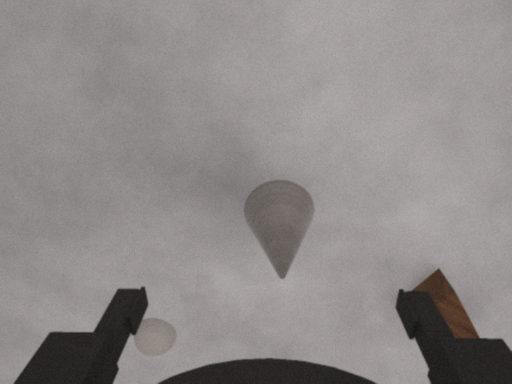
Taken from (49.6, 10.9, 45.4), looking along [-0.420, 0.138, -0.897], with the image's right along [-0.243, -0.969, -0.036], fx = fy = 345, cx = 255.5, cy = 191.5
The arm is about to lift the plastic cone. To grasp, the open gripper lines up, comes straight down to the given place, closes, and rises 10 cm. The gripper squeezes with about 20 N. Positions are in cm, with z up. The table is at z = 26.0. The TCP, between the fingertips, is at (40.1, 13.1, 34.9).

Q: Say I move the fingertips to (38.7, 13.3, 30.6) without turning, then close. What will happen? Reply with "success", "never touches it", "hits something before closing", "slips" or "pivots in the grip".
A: success

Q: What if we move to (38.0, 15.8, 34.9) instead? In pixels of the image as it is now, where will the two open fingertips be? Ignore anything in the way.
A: (107, 340) and (335, 343)

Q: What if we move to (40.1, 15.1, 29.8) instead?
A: (141, 233) and (325, 234)

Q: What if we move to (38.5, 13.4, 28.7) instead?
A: (186, 240) and (357, 241)
